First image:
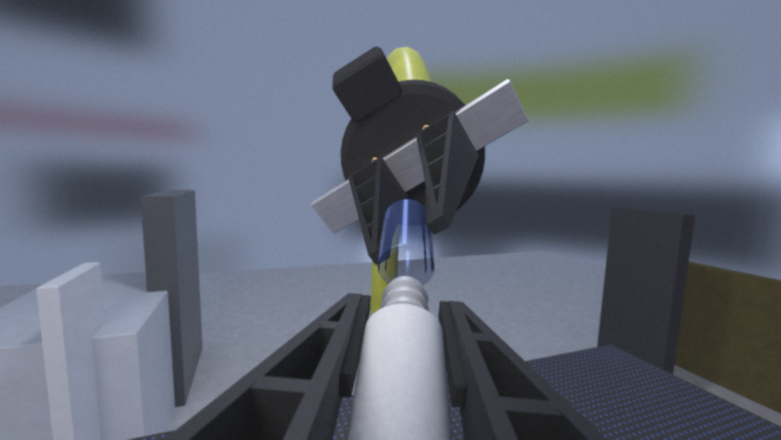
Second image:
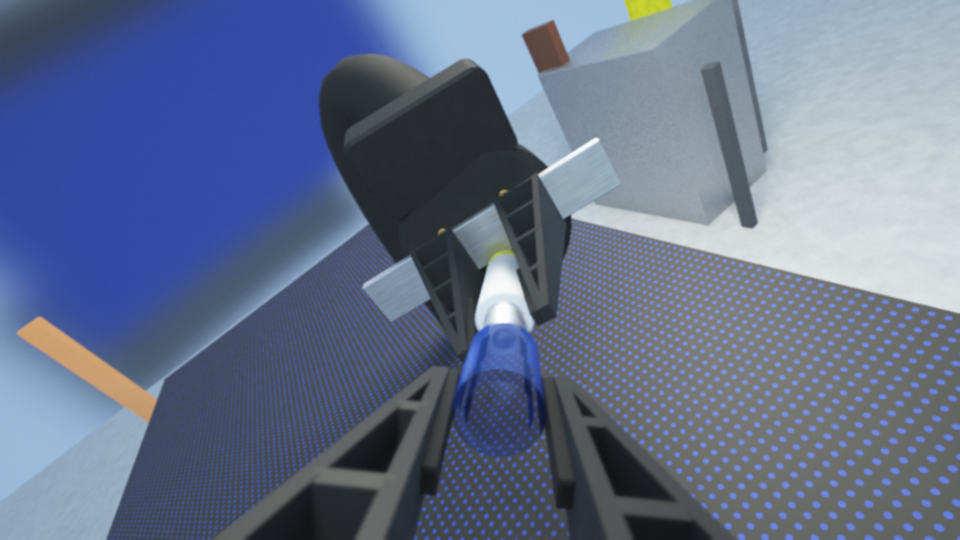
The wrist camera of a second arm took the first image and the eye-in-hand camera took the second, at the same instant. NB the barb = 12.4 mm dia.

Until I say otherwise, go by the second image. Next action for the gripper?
Tilt the grasped tube's rear end 2 degrees away from the camera, pivoting on its leading end. Then slide it straight on.
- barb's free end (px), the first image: (405, 290)
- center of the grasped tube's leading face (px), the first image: (405, 268)
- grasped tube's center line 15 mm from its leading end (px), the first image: (406, 241)
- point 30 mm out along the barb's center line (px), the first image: (407, 236)
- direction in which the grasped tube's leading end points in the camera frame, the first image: [-0.06, 0.50, -0.87]
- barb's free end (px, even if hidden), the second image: (503, 338)
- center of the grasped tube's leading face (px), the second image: (503, 354)
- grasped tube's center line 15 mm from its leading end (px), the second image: (501, 379)
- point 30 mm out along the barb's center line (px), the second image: (501, 391)
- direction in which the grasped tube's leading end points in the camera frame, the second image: [0.09, -0.18, 0.98]
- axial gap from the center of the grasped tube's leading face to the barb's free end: 11 mm
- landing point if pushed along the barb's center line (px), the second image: (504, 339)
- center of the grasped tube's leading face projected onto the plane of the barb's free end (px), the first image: (404, 290)
